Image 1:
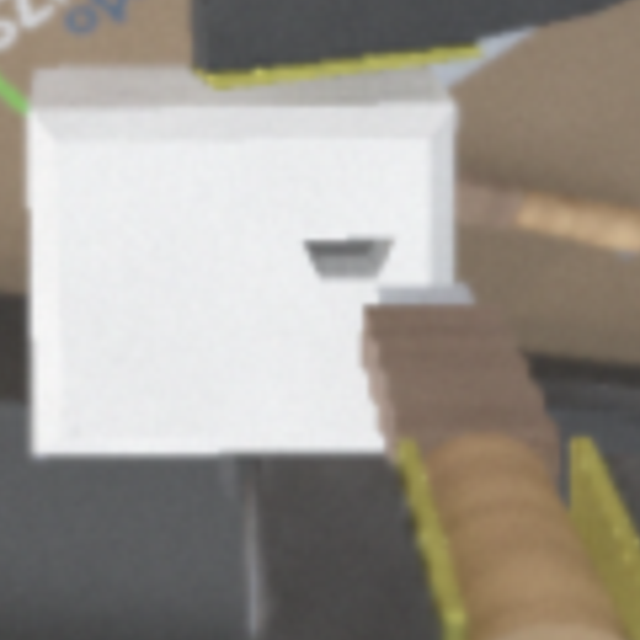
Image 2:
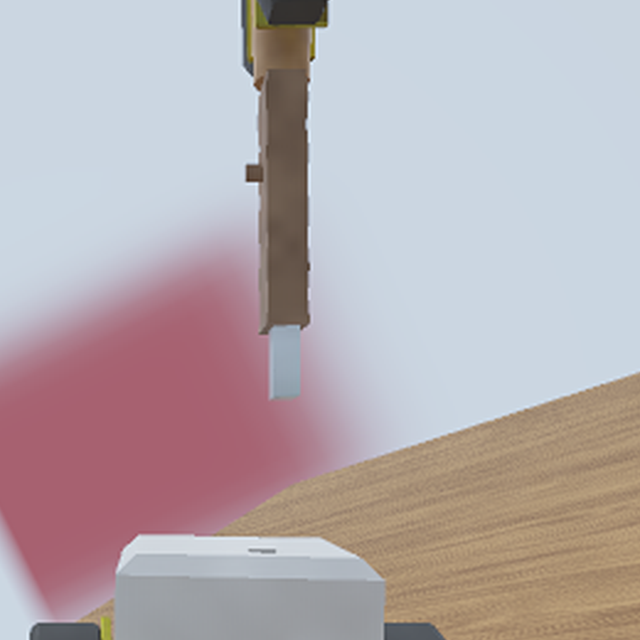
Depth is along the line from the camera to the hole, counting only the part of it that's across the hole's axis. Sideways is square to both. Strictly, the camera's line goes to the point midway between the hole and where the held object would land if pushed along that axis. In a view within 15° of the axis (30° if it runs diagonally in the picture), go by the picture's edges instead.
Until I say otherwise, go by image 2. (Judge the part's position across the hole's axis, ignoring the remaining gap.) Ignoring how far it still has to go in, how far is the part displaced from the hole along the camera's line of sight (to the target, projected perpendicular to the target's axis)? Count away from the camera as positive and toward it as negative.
-2.8 mm

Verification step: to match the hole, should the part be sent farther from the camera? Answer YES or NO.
YES

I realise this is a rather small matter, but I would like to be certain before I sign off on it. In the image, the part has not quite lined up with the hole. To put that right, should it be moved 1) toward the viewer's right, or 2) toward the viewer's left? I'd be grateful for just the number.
2

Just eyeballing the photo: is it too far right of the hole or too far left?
It's too far right.
